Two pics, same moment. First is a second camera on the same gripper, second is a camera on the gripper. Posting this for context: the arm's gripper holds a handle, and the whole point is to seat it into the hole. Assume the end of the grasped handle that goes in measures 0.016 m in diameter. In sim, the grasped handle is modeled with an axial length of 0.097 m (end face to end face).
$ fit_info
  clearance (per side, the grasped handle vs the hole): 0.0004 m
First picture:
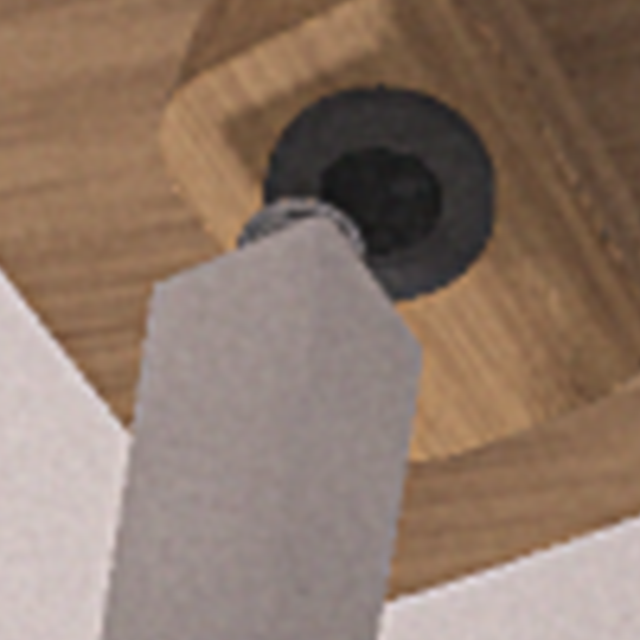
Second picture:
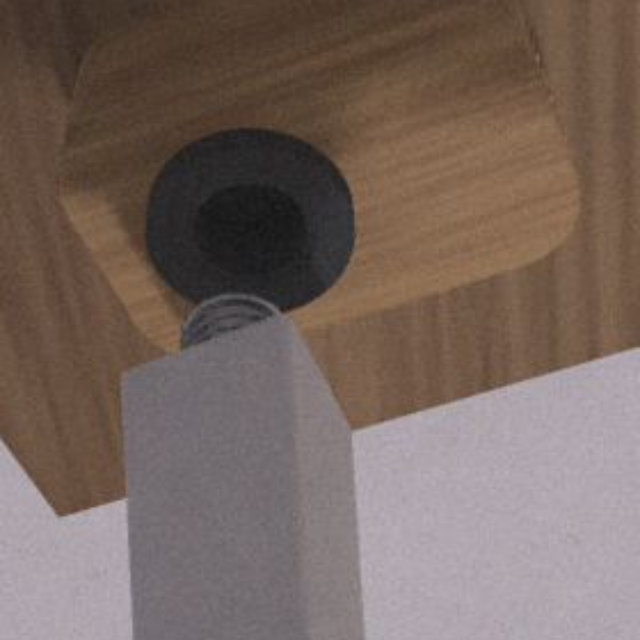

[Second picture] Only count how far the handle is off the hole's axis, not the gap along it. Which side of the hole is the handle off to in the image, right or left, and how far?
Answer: Left, 1.8 mm
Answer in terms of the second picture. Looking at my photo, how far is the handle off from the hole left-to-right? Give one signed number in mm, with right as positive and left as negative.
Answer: -1.8 mm
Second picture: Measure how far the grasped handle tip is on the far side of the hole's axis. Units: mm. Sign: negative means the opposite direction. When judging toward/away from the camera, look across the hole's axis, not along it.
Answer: +8.8
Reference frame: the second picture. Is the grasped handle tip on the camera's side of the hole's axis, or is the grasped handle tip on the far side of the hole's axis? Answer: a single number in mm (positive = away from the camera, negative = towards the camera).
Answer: +8.8
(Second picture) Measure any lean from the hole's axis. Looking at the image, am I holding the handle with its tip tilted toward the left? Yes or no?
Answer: Yes
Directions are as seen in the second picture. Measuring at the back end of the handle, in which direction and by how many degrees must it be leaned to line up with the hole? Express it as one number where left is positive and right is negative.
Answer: +4°
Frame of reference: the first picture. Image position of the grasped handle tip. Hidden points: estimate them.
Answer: (300, 246)
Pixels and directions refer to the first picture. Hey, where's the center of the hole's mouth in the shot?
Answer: (378, 208)
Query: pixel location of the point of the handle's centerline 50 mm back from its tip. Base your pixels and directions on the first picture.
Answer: (254, 544)
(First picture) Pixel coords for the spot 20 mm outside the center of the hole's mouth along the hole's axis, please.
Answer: (366, 297)
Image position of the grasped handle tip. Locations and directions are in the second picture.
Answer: (234, 332)
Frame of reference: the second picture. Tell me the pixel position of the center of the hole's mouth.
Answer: (249, 236)
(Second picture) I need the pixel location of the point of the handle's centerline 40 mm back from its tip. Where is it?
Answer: (246, 552)
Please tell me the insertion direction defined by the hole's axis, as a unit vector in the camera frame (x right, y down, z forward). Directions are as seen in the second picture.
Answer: [0.00, -0.56, 0.83]
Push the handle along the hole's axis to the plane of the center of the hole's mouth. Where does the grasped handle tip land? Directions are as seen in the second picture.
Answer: (236, 283)
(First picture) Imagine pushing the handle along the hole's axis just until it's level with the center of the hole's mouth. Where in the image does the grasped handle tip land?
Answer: (310, 198)
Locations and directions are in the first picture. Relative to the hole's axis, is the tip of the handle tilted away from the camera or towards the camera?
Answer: towards
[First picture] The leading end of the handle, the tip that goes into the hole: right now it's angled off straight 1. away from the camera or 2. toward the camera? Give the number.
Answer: 2
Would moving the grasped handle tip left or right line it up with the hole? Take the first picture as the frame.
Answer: right
